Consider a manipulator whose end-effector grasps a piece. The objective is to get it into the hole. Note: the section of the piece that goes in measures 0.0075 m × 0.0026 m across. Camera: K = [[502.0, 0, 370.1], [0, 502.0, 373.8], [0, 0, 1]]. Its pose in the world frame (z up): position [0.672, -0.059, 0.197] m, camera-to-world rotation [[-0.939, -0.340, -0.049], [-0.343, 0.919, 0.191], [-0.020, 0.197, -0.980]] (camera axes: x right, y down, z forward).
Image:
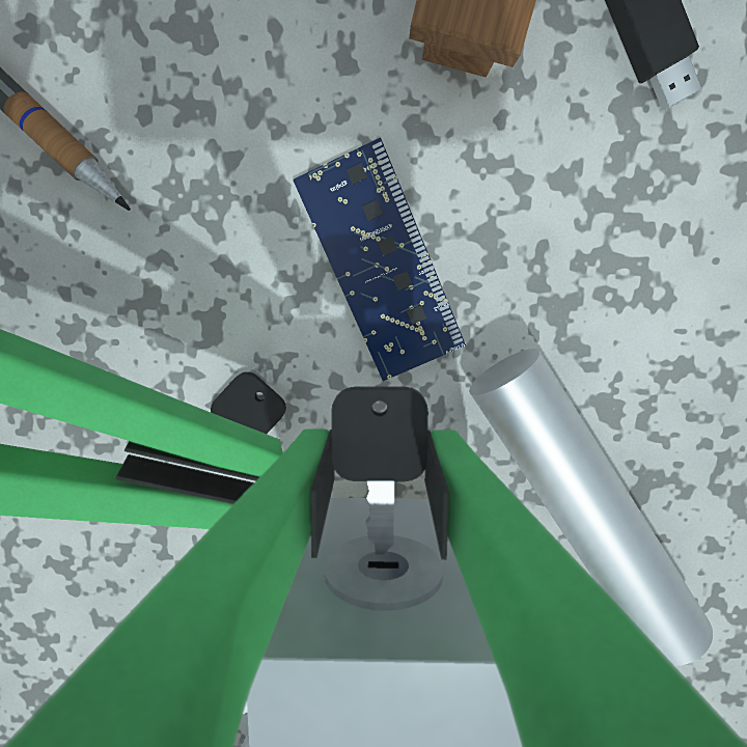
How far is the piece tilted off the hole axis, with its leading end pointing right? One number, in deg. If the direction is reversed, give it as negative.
0
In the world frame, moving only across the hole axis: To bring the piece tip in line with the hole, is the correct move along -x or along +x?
-x
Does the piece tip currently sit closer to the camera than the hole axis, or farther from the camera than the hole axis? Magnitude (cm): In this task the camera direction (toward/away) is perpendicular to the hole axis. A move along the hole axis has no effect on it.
Farther, 0.32 cm
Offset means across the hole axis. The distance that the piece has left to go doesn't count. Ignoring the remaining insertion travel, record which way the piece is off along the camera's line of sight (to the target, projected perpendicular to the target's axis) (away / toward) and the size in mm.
Away, 3.2 mm
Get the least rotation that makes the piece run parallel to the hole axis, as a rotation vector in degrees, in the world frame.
[0, 0, 0]
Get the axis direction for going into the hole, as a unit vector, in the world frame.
[-0.34, 0.94, 0.00]
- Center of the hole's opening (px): (383, 565)
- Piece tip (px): (379, 551)
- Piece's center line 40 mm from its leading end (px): (379, 409)
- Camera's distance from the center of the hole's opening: 14.3 cm
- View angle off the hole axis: 58 degrees
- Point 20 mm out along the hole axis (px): (383, 495)
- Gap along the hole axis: 0.19 cm
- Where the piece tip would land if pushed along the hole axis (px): (379, 558)
